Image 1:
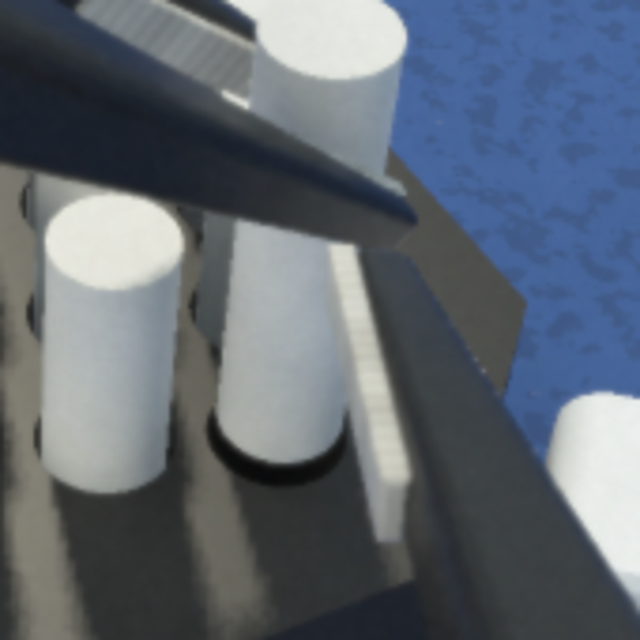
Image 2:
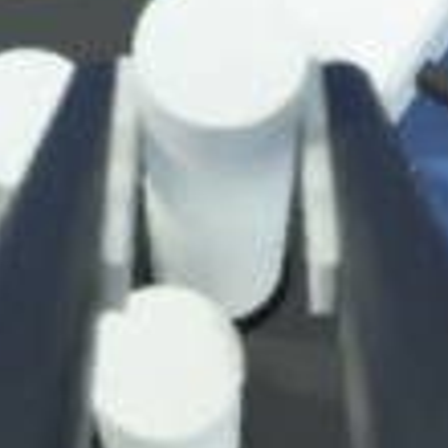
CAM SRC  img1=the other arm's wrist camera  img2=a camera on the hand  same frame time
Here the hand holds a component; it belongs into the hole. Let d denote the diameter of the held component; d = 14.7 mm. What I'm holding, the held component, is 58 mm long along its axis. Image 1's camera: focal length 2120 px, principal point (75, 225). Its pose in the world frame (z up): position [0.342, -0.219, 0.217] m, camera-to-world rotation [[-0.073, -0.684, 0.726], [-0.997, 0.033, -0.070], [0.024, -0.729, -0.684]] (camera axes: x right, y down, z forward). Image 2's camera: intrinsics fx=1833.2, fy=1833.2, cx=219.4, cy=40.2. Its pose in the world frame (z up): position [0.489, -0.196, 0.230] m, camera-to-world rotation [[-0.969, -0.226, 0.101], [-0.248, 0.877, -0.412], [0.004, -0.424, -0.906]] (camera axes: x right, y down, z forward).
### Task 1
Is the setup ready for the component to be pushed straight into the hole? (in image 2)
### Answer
Yes. It's lined up and straight, so slide it straight in.

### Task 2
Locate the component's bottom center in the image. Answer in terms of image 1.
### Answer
(278, 419)

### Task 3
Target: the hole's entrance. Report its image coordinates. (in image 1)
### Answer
(276, 432)

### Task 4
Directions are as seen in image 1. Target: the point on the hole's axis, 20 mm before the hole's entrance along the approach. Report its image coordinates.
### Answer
(292, 313)

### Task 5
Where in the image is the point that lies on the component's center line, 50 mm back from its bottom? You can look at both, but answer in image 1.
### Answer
(323, 91)

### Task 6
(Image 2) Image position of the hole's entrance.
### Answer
(219, 267)

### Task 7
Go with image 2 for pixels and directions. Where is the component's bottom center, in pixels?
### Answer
(216, 260)

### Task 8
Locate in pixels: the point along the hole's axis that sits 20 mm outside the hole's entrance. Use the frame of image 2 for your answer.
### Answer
(220, 207)

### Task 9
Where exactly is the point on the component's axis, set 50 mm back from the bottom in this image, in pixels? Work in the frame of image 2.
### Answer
(220, 83)

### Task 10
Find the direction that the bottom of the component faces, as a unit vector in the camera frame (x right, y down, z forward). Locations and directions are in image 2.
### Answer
[-0.01, 0.42, 0.91]

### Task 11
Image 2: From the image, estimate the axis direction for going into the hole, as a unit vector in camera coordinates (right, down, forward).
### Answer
[0.00, 0.42, 0.91]

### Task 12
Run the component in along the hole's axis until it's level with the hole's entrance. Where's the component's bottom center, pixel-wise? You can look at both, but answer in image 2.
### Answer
(216, 265)

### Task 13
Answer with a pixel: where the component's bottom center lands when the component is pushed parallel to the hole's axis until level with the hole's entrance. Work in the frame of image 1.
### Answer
(277, 430)
